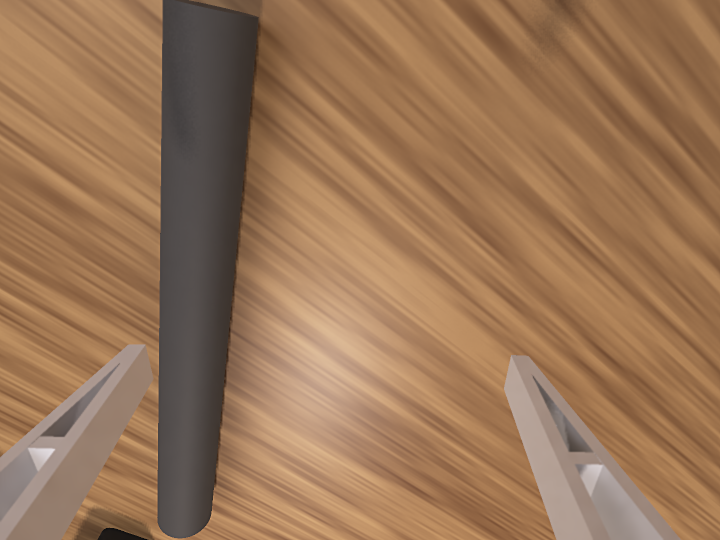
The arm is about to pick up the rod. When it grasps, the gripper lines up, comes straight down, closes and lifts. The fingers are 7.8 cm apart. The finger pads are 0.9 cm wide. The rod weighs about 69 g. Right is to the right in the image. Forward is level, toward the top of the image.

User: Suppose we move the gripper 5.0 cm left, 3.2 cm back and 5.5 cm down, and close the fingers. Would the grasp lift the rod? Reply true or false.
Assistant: true

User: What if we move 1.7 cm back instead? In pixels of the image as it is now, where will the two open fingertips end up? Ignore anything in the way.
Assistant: [165, 420] and [496, 430]

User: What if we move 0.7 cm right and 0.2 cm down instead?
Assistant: [183, 357] and [536, 367]

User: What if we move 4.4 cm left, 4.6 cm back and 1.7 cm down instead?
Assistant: [57, 448] and [320, 455]
